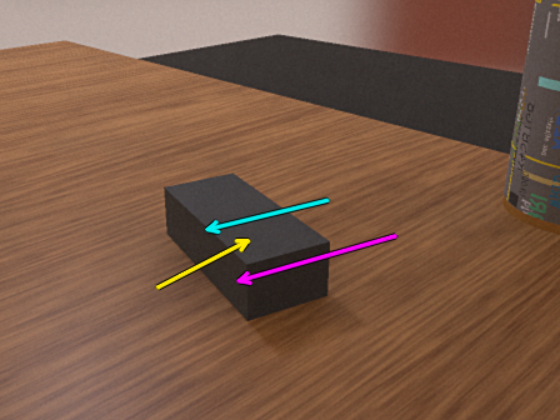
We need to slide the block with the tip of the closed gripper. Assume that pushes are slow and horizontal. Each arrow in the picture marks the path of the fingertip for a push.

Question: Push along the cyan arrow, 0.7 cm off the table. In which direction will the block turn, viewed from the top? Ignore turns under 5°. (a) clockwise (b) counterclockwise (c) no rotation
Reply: b
